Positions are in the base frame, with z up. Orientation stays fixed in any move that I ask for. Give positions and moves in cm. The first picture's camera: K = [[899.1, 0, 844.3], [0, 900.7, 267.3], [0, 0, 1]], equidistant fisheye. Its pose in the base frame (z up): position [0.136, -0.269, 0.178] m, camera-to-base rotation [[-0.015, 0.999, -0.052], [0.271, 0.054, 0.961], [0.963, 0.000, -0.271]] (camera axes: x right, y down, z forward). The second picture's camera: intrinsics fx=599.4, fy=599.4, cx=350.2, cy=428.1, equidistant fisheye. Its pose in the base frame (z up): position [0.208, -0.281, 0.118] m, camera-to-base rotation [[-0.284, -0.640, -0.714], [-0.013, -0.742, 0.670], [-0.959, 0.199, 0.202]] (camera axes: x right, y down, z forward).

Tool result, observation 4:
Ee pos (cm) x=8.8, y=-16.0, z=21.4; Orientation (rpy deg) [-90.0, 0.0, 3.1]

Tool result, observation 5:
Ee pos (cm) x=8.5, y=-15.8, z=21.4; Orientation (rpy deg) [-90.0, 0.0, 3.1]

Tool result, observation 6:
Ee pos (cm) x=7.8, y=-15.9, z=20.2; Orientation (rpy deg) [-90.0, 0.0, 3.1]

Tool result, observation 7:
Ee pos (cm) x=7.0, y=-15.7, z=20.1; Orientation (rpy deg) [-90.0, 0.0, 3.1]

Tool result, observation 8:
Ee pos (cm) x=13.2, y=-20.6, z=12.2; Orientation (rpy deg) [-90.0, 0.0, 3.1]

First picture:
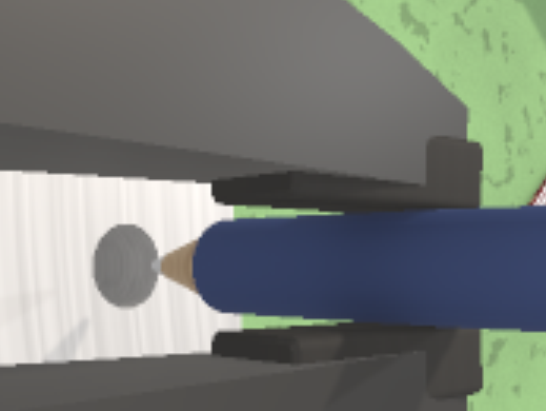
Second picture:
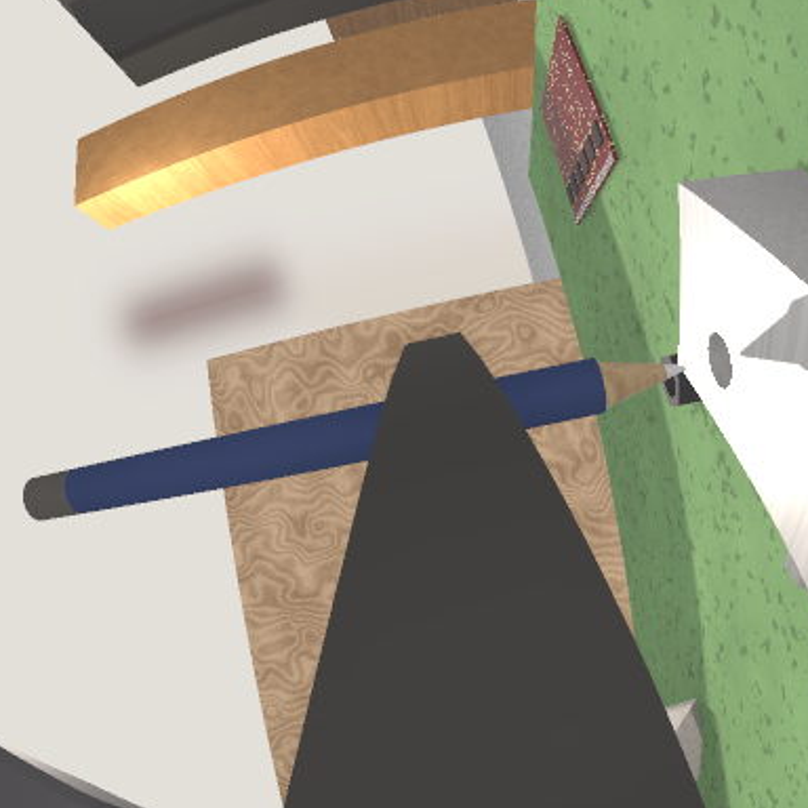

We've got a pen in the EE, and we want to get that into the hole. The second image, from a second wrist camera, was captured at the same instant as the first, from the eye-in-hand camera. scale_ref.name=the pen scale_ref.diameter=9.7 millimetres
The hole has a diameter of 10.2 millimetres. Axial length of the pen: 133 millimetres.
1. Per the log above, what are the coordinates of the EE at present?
x=13.2, y=-20.6, z=12.2
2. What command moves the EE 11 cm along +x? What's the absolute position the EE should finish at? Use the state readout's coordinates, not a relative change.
x=24.2, y=-20.6, z=12.2
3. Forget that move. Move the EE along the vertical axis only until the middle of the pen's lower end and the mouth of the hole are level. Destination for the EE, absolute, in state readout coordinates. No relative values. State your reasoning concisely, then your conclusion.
Now at x=13.2, y=-20.6, z=12.2
Move by x=0.0, y=0.0, z=-0.7
x: 13.2 + 0.0 = 13.2
y: -20.6 + 0.0 = -20.6
z: 12.2 - 0.7 = 11.5
Final answer: x=13.2, y=-20.6, z=11.5
